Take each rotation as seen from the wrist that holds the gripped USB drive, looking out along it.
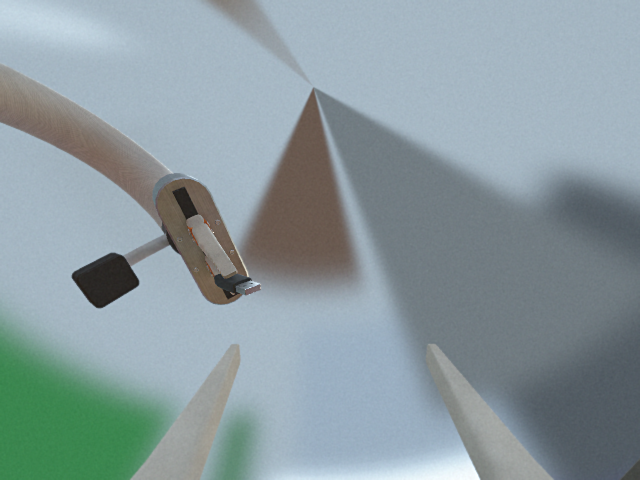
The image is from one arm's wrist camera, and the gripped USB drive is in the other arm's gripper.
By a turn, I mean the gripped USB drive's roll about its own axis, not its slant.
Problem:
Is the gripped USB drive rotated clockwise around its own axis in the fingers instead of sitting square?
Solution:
no
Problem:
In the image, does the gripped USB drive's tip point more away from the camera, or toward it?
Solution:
toward
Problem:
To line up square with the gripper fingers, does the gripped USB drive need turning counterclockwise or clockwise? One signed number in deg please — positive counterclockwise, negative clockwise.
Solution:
-17.3
